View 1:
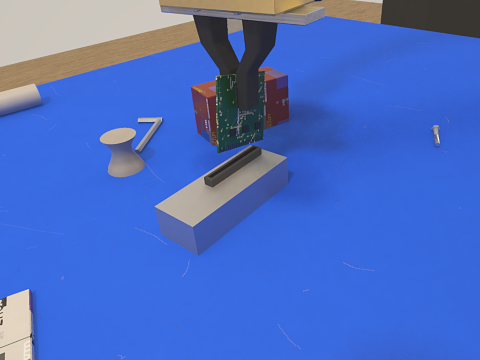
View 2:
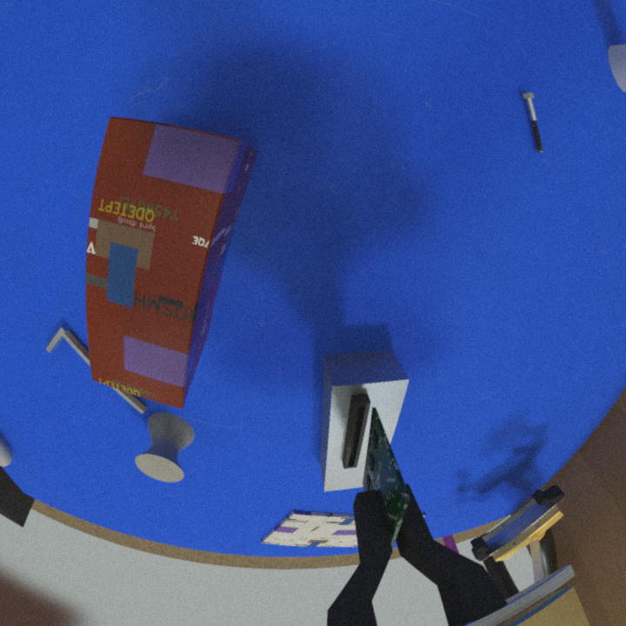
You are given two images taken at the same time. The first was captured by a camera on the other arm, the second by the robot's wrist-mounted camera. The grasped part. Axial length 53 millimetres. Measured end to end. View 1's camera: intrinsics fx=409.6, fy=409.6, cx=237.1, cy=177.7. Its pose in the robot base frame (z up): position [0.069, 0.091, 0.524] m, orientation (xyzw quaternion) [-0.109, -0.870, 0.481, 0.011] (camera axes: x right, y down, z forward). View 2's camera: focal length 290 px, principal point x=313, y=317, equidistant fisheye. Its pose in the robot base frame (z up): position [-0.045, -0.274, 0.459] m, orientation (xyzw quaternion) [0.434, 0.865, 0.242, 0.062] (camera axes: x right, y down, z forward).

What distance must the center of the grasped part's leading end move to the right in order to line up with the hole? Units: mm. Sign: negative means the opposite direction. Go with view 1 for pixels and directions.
-6.8
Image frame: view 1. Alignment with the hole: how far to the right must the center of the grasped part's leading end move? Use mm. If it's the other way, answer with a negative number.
-6.8
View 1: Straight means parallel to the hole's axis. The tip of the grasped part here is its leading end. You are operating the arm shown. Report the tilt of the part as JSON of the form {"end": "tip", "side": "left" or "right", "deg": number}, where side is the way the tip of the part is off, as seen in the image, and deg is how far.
{"end": "tip", "side": "left", "deg": 5}
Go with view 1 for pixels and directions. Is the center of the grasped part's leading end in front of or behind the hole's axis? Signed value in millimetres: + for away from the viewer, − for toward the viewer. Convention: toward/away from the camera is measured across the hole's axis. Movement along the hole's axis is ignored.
2.3
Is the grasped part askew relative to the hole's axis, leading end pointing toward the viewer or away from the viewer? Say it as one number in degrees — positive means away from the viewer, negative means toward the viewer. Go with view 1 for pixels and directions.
-12
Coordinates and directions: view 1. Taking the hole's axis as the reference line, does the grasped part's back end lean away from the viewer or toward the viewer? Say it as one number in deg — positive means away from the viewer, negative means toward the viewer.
12
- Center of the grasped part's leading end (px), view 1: x=241, y=146
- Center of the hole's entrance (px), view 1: x=233, y=161
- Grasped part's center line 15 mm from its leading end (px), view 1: x=241, y=126
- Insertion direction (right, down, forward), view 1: [0.09, 0.84, 0.54]
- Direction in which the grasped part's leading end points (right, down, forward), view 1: [0.00, 0.94, 0.34]
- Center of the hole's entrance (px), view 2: x=355, y=440
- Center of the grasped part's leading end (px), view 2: x=368, y=449
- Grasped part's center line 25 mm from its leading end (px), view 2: x=379, y=487
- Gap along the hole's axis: 11.2 mm
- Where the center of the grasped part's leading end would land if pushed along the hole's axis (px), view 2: x=363, y=432
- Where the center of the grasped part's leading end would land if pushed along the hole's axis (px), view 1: x=242, y=159
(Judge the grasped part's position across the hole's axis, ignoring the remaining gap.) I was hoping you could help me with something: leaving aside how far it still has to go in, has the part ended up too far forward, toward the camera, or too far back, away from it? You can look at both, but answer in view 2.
forward
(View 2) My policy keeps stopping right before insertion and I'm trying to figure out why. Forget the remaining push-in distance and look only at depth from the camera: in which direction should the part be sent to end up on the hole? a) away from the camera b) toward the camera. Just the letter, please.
a
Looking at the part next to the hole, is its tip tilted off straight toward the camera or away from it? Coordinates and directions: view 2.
Its tip is tilted off away from the camera.
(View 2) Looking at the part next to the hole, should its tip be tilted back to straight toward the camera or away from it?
Its tip should be tilted back toward the camera.
